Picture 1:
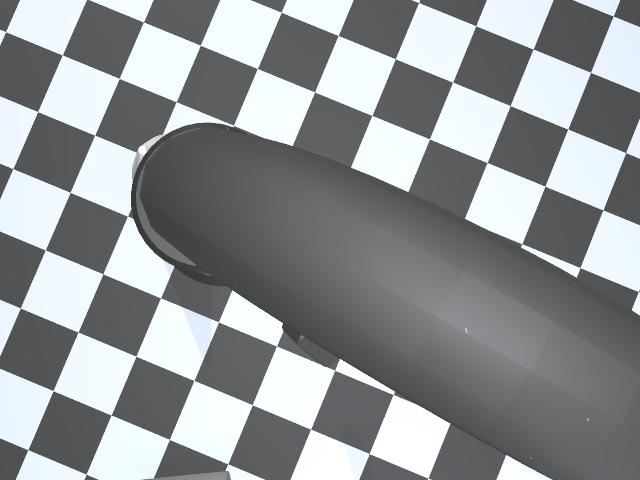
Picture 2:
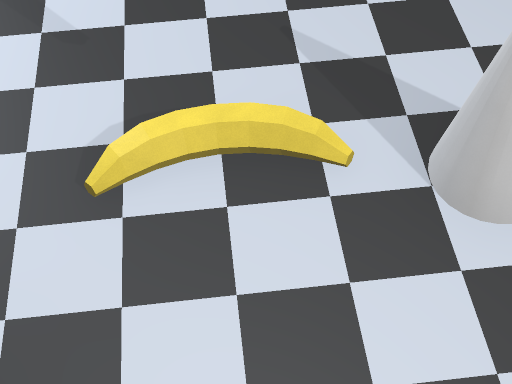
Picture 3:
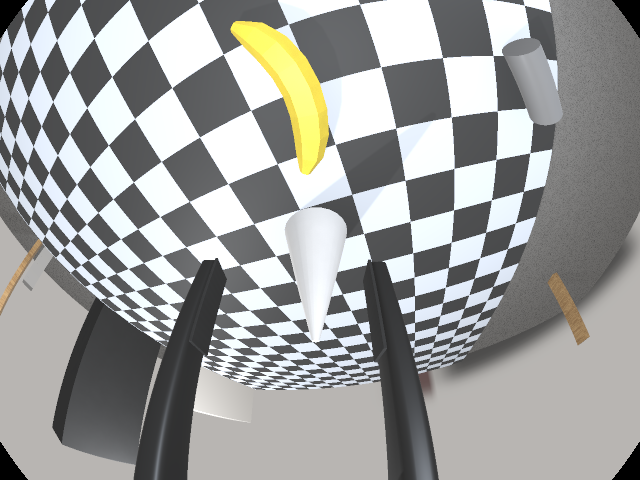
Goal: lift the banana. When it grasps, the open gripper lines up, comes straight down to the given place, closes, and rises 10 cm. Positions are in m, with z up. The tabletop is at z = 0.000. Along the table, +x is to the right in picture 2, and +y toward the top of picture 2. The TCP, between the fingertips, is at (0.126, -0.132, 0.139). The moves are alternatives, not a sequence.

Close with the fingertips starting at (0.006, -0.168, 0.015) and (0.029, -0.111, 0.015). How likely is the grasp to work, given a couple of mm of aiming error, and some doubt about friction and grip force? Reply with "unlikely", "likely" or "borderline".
unlikely

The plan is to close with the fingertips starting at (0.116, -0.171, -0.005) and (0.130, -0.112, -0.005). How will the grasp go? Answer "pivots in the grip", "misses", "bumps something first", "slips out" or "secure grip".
bumps something first

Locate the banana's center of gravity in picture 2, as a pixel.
(216, 138)

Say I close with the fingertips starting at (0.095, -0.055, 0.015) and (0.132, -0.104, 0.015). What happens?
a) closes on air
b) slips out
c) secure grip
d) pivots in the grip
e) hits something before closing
a

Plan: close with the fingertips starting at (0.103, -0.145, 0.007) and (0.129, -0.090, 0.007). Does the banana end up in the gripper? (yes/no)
yes

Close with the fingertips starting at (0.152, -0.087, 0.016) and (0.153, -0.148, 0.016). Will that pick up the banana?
No

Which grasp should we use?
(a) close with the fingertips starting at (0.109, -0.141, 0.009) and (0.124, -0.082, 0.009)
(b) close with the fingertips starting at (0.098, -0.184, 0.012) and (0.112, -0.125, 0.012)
(a)
